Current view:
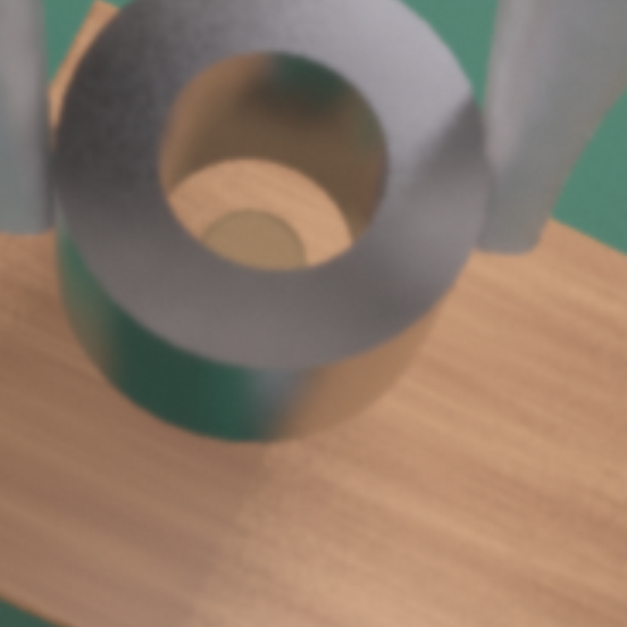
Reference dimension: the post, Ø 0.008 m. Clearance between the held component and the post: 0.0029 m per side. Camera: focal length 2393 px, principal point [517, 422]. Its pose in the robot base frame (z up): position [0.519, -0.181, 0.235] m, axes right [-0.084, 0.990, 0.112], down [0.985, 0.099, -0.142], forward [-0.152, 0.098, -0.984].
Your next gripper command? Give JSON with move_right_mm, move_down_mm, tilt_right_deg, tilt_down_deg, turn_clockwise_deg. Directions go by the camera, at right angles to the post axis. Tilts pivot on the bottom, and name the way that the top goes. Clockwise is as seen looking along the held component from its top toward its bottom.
{"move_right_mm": 0.0, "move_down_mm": -0.9, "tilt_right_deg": -4, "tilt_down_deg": 6, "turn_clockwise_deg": 0}
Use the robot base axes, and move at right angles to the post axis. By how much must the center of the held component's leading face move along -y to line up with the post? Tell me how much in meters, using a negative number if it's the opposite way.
0.000
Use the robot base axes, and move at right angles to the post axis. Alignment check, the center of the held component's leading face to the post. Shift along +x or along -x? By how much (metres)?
-x, 0.001 m
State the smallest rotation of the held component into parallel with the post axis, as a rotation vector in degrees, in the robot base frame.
[4, 6, 0]
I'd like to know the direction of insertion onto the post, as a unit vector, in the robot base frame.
[0.00, 0.00, -1.00]
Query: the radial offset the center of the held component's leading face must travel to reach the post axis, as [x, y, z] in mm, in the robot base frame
[-0.9, -0.1, 0.0]
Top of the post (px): [250, 262]
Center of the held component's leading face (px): [251, 257]
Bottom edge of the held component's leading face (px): [249, 444]
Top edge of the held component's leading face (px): [252, 76]
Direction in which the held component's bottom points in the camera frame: [-0.18, 0.24, 0.95]
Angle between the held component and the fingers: 18°
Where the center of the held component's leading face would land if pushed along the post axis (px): [250, 275]
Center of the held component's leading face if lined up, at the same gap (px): [250, 243]
